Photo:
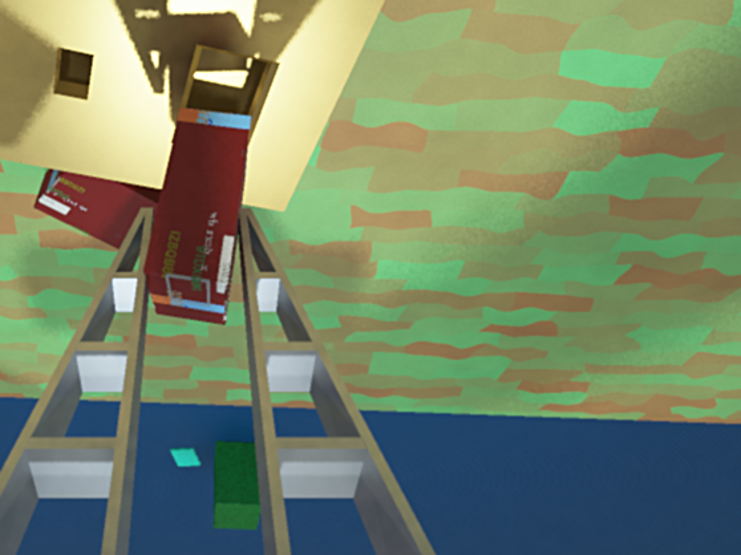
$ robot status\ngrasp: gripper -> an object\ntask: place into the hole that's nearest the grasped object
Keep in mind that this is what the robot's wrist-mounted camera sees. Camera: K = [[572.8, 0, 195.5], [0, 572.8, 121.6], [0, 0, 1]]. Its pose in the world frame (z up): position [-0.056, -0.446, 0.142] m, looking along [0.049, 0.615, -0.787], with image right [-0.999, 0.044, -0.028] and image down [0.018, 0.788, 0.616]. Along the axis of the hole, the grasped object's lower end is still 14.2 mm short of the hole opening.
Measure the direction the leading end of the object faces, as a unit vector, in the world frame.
[-0.15, -0.29, -0.94]

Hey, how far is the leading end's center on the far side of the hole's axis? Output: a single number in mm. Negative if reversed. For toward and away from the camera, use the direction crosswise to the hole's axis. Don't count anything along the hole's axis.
3.6

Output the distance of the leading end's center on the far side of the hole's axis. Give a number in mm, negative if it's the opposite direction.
3.6

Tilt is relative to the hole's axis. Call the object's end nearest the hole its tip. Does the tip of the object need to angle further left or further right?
Further left

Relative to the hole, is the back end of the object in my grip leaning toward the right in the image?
No

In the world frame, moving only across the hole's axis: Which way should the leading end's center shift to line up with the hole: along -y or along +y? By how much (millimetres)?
3.6 mm -y

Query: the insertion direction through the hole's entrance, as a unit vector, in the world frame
[0.00, 0.00, -1.00]

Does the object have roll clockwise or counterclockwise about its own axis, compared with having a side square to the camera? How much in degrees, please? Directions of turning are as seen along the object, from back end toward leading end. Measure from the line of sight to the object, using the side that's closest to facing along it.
6° counterclockwise

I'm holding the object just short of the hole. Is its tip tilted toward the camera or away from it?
Toward the camera.

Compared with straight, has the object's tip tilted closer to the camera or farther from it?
Closer to the camera.

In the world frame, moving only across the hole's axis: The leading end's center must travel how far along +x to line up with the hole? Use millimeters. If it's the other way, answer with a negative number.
-2.2

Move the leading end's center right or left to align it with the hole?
Right

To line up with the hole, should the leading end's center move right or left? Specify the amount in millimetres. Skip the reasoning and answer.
2.2 mm right

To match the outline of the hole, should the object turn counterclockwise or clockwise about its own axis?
Clockwise

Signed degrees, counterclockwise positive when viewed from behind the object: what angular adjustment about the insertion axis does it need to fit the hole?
-13

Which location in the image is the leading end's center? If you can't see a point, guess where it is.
[215, 142]

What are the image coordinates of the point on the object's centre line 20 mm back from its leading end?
[205, 201]

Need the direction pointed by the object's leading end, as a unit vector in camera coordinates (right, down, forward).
[0.17, -0.81, 0.56]

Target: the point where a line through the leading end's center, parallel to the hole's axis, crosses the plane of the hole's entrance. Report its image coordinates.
[215, 114]
